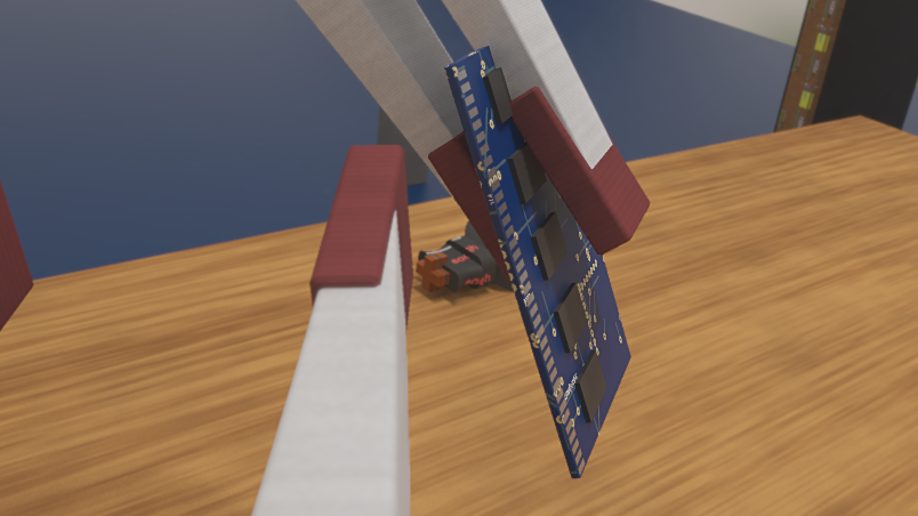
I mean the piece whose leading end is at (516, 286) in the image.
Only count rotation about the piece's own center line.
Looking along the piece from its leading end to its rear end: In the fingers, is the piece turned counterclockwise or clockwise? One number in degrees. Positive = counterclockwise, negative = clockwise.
-17

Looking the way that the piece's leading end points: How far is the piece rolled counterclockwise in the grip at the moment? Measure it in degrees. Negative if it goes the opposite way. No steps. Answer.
17

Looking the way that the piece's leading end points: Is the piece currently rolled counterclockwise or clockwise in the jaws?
counterclockwise
